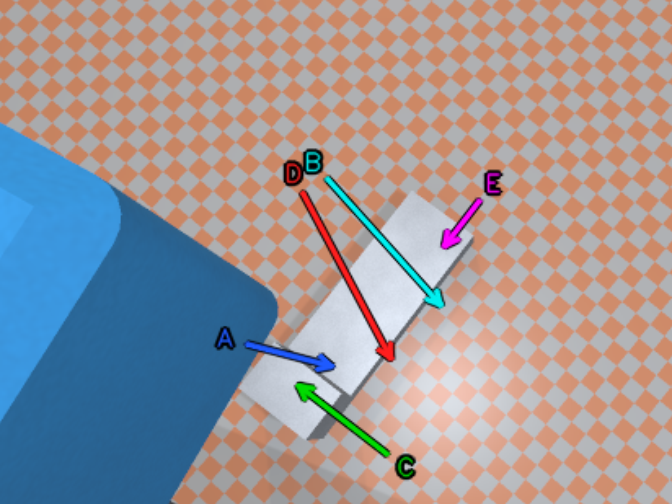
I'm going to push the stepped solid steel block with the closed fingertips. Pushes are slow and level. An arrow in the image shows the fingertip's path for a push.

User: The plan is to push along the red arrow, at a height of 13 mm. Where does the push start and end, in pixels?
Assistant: From [302, 193] to [390, 358]

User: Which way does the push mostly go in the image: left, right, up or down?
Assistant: down

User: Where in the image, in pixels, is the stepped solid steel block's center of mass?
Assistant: [349, 333]

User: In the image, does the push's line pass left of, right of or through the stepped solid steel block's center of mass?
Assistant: Right of it

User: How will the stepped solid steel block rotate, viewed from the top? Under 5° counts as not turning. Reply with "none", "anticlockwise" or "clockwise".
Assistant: clockwise
